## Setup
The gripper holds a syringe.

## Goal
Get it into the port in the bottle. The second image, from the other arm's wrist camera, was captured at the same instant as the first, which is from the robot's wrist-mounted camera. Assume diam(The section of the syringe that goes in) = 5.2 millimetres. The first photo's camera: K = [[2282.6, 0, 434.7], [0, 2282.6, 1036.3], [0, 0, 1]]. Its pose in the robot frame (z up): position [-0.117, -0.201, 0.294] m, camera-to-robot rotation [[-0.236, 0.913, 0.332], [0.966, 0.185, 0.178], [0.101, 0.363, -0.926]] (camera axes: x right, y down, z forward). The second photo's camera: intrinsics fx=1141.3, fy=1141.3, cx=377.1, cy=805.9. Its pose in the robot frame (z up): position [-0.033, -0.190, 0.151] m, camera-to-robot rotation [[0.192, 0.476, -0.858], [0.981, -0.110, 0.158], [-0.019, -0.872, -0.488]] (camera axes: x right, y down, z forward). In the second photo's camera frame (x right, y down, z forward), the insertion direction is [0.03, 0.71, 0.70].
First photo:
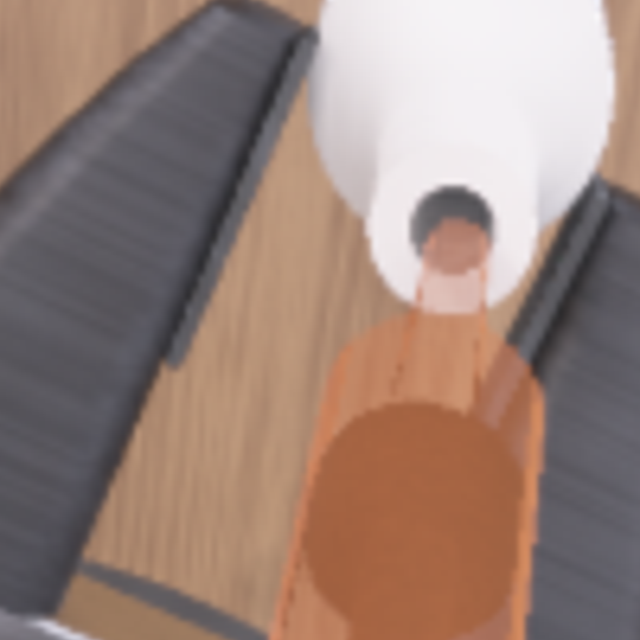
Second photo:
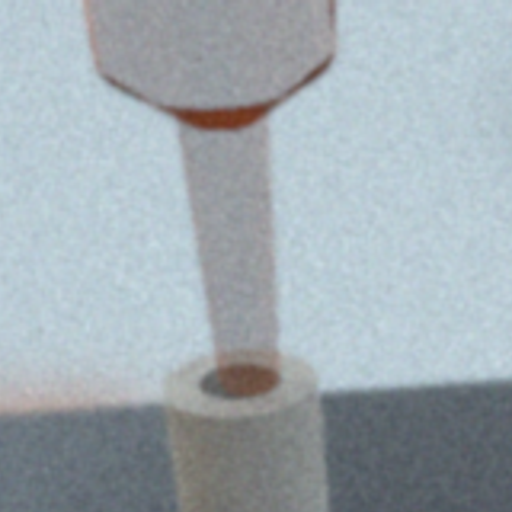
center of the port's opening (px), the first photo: (452, 230)
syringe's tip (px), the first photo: (458, 250)
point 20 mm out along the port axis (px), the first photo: (447, 328)
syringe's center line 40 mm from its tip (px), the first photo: (402, 613)
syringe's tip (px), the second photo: (250, 378)
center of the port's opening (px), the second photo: (239, 381)
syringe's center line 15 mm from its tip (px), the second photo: (226, 150)
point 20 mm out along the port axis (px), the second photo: (199, 38)
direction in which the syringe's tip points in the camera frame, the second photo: [0.00, 0.56, 0.83]
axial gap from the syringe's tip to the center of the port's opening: 0.1 cm
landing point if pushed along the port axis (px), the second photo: (251, 386)
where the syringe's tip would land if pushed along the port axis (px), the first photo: (458, 247)
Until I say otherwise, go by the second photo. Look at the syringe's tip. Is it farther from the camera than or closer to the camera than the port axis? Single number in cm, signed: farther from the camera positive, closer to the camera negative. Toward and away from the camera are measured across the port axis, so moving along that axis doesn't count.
-0.1
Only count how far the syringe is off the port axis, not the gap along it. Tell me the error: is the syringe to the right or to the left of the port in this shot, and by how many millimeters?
To the right, 1 millimeter
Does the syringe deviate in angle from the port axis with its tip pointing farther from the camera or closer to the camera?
farther
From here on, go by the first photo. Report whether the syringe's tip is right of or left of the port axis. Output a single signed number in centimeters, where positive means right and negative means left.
0.0
